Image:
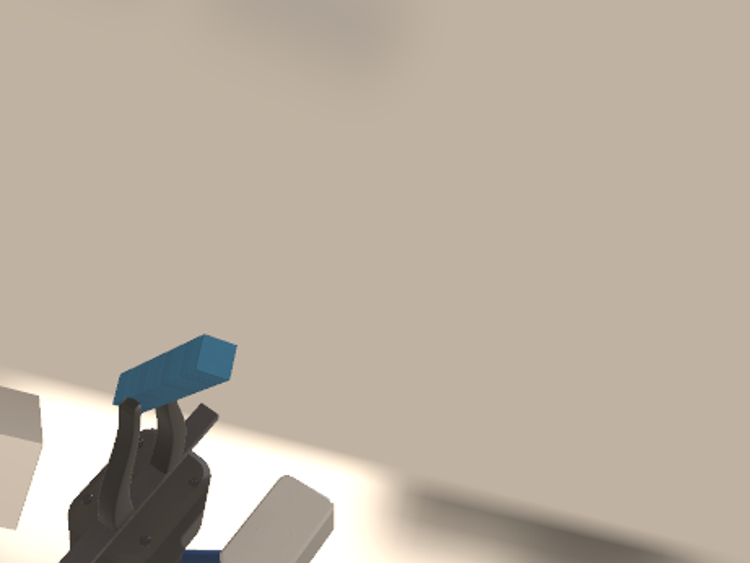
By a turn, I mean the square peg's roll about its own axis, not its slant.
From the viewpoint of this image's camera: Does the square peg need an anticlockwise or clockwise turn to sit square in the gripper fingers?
Clockwise

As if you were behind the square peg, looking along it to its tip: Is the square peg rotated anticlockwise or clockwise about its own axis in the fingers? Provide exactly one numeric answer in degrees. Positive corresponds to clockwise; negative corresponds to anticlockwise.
29

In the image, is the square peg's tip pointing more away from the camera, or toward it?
Toward
